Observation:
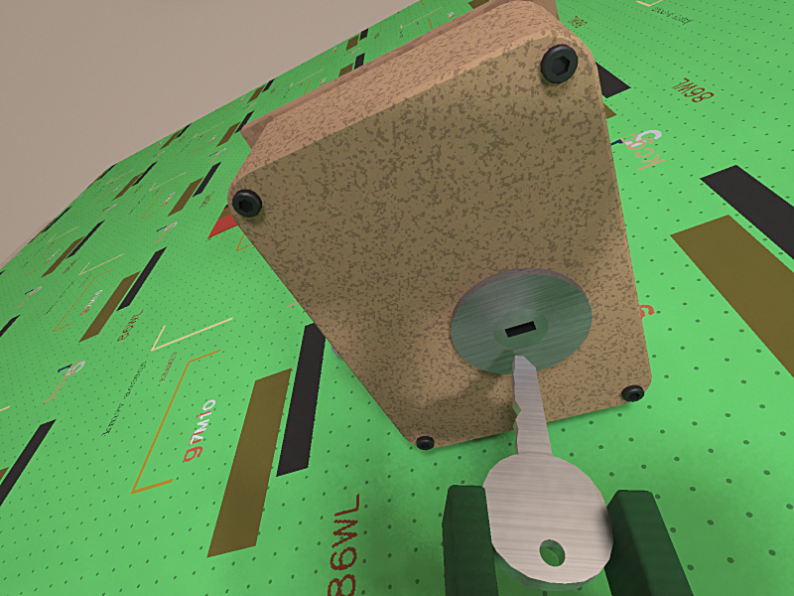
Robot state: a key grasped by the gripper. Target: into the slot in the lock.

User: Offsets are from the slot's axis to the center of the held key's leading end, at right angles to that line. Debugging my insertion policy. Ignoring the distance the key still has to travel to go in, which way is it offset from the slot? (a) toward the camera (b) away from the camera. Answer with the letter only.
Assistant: b
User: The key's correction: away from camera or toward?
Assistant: Toward the camera.
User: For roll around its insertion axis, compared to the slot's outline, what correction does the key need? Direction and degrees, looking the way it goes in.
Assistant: Counterclockwise 26°
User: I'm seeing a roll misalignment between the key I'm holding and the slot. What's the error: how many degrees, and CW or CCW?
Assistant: 26° CW
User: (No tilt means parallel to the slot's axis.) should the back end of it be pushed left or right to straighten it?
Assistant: right
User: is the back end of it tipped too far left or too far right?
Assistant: left
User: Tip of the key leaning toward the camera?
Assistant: Yes
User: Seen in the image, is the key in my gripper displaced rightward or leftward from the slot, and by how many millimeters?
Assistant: Leftward, 2.1 mm
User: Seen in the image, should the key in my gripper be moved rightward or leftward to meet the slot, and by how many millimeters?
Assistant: Rightward, 2.1 mm
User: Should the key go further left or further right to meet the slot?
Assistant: right
